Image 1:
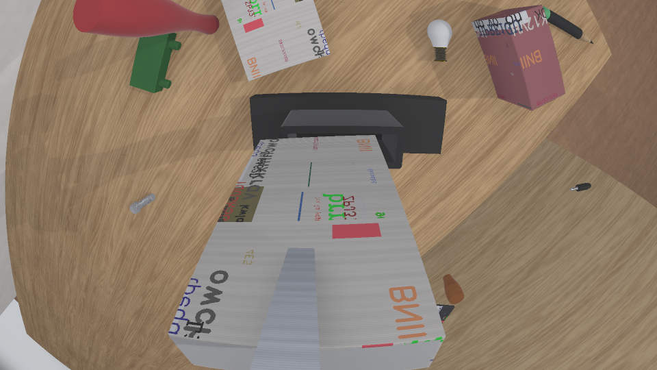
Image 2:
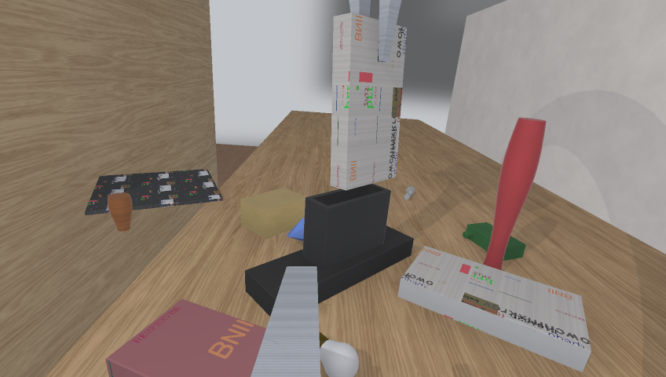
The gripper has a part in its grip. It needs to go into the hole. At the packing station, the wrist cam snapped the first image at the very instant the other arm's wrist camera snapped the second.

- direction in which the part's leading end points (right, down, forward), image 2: [-0.02, 0.96, 0.27]
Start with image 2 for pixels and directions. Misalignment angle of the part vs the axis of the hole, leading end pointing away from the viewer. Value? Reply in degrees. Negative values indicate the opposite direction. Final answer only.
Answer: -3
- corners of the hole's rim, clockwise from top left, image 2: (312, 198), (369, 184), (384, 190), (327, 205)
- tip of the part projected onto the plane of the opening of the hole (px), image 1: (318, 145)
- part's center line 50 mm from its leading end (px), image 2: (367, 123)
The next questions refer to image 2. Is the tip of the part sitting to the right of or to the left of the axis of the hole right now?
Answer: right
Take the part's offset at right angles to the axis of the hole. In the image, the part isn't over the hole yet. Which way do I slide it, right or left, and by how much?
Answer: Left, 11 mm
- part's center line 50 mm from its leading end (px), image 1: (314, 195)
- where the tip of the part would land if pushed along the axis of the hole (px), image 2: (363, 191)
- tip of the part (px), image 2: (364, 181)
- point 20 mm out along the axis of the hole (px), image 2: (352, 171)
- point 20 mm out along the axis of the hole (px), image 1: (344, 159)
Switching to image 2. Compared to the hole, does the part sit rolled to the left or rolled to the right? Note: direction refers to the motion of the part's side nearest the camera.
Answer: right
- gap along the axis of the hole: 9 mm
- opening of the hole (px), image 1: (342, 147)
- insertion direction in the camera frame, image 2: [-0.07, 0.94, 0.33]
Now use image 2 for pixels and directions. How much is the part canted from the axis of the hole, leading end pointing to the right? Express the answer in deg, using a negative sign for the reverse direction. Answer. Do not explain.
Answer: 3
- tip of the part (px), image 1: (318, 150)
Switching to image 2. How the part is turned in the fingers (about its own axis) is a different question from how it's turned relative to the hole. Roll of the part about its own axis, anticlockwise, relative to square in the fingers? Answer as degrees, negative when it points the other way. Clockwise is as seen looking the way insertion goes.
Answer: 2
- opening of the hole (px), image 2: (350, 193)
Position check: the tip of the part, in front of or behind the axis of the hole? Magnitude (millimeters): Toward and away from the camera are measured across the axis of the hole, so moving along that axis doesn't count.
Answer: behind, 11 mm
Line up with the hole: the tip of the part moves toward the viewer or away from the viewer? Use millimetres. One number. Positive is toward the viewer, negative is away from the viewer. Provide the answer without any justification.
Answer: 11
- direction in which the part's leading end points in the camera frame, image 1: [0.00, -0.51, 0.86]
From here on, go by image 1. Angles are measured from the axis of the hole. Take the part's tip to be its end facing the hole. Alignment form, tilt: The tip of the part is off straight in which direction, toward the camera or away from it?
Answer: The tip is off straight by 5° toward the camera.
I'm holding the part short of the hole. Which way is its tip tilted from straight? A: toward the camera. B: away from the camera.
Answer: A
